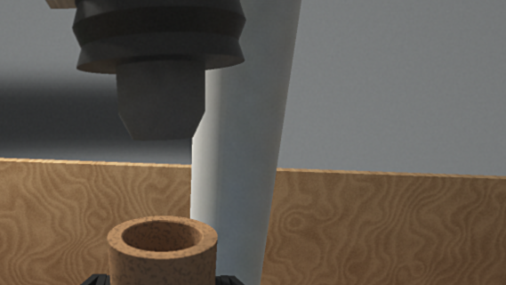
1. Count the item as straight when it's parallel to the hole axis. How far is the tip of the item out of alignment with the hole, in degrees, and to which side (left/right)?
2 degrees, right
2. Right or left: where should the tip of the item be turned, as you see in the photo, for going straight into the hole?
left
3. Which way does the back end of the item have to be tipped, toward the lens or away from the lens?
Toward the lens
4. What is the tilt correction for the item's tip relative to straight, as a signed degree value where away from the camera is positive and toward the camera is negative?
+5°
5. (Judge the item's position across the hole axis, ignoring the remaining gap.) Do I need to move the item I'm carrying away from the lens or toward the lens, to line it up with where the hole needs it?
I need to move it away from the lens.
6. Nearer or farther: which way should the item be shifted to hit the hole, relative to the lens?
Farther
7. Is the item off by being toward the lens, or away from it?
Toward the lens, 4 mm.
